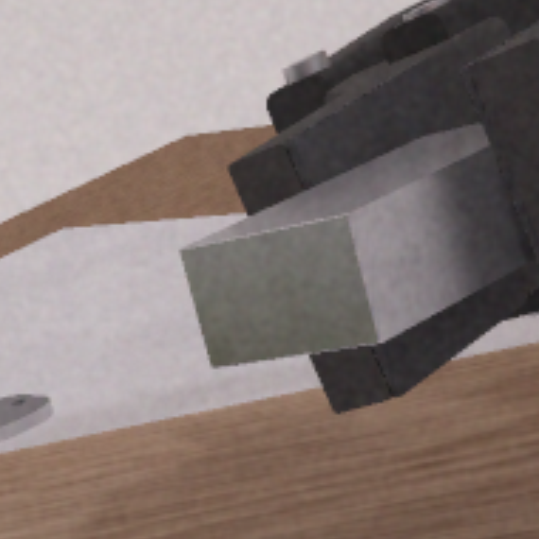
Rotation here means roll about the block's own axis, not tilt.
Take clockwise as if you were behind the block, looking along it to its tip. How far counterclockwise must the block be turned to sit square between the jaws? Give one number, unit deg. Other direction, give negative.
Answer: -6.8
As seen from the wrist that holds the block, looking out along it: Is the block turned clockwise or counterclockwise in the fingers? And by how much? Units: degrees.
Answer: 6.8° counterclockwise
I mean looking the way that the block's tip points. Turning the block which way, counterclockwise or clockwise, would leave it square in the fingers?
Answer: Clockwise
